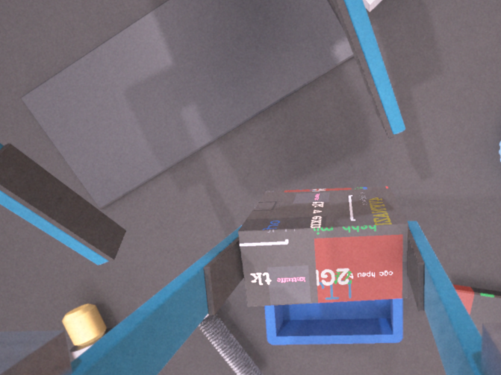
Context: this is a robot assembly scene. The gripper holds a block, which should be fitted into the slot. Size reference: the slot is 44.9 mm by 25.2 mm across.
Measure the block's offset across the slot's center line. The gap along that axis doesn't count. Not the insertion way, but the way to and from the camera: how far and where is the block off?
35.5 mm too close to the camera
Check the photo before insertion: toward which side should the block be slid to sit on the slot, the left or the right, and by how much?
The right, 8.3 mm
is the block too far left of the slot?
yes
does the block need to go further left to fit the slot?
no
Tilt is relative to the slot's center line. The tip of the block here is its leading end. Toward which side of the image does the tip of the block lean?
Left
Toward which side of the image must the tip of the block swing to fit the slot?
Right
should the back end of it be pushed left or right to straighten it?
left
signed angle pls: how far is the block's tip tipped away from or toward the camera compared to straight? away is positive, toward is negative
-5°
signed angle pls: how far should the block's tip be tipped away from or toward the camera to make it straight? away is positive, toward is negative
+5°
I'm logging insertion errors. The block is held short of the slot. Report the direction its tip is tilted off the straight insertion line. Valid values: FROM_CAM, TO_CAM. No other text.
TO_CAM
